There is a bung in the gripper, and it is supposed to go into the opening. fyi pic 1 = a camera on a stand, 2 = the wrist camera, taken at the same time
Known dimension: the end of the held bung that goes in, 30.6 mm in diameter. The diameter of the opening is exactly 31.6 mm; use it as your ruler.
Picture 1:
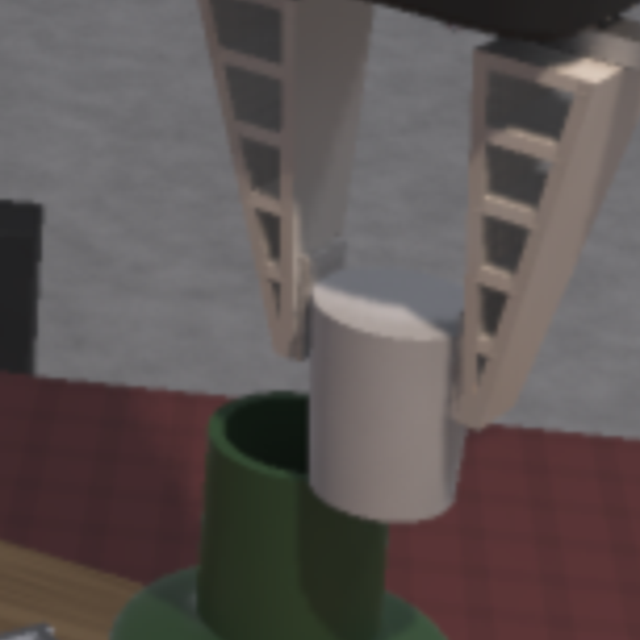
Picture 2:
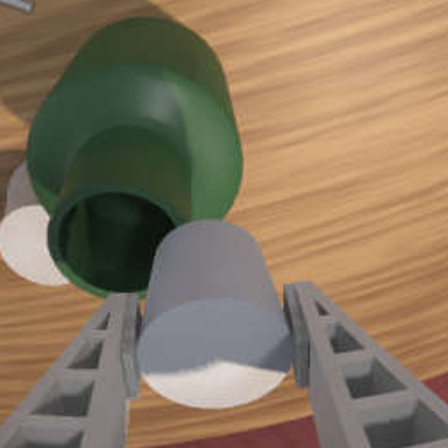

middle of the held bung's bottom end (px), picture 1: (381,485)
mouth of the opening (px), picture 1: (301,435)
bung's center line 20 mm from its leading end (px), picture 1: (390,390)
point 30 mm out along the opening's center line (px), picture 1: (312,296)
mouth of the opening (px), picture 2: (118,244)
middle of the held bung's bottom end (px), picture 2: (208,264)
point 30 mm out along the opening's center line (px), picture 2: (106,314)
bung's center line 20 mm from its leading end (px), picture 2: (212,308)
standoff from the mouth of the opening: 0.3 mm
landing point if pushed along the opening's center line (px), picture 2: (208,263)
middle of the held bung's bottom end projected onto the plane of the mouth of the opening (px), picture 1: (381,486)

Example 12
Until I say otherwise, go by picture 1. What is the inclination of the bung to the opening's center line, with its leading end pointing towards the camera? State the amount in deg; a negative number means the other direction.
1

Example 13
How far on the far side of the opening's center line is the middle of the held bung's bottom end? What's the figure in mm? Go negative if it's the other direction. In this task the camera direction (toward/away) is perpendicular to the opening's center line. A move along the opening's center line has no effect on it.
-17.1

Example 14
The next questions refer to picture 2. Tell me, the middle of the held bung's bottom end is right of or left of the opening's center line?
right
